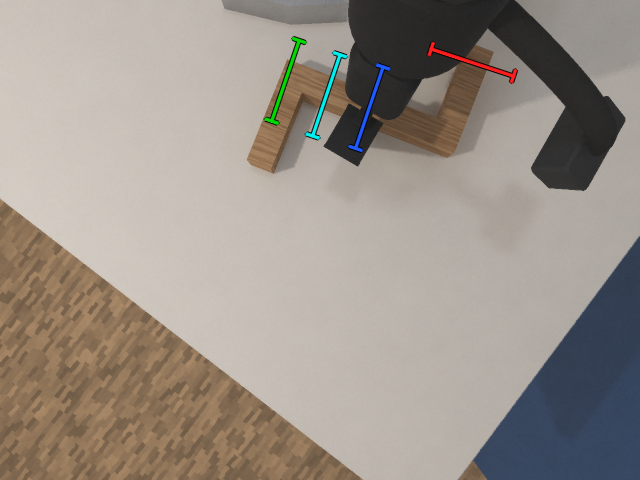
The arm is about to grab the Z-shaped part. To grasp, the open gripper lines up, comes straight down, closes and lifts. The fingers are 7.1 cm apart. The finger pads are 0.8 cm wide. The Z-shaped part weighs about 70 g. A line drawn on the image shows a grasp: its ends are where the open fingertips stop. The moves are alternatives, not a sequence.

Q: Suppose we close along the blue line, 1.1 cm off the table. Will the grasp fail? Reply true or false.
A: false

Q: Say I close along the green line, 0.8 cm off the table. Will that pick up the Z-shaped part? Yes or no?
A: No
